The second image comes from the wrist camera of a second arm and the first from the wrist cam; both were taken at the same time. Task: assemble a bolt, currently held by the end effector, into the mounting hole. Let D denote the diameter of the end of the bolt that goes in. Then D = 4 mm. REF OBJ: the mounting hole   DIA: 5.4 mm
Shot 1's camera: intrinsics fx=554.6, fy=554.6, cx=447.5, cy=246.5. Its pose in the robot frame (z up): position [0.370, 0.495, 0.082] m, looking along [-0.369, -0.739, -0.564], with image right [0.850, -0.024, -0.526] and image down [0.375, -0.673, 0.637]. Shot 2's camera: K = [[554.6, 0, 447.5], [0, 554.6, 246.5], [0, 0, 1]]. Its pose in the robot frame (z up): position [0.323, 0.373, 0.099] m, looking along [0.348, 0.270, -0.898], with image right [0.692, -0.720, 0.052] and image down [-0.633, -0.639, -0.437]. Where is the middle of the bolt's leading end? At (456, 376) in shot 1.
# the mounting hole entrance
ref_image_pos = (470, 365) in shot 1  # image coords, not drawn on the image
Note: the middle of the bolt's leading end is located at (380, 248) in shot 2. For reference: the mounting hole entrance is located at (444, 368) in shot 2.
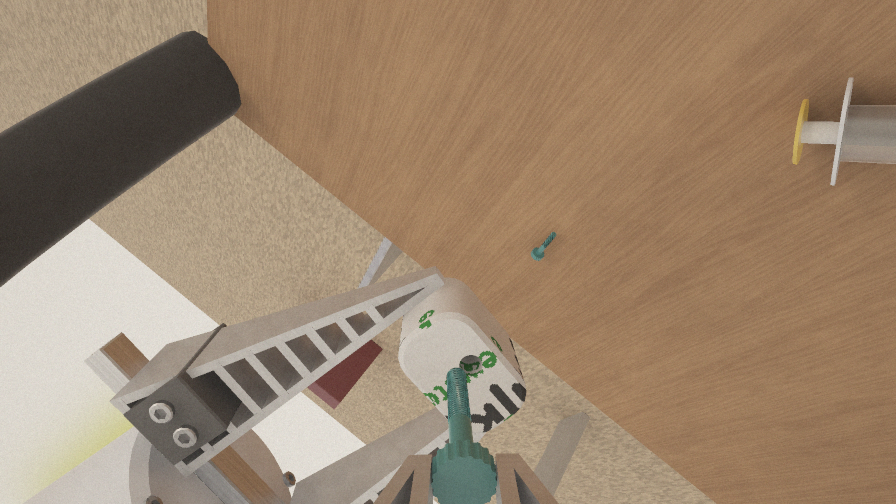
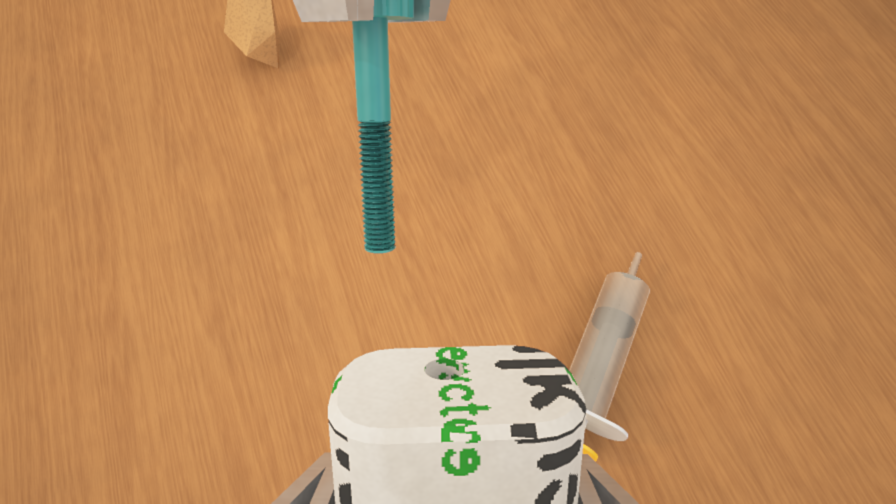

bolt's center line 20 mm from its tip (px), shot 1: (461, 439)
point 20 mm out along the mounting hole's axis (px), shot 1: (477, 416)
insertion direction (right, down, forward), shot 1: [-0.03, -0.28, 0.96]
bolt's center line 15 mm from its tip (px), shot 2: (374, 126)
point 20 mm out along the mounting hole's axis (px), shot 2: (443, 225)
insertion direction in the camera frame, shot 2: [0.00, 0.95, 0.32]
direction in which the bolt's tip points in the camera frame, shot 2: [0.00, 0.94, 0.33]
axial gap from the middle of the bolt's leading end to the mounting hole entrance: 16.8 mm
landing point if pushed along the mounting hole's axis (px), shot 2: (385, 366)
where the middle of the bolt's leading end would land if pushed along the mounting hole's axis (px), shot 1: (453, 338)

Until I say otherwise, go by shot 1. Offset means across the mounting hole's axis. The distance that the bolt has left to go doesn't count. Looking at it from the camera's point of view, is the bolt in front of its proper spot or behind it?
front

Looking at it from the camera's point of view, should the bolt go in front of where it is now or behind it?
behind

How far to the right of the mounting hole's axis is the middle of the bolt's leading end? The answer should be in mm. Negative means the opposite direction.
-3.3

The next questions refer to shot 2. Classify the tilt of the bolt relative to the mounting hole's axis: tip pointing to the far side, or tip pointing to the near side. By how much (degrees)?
0°
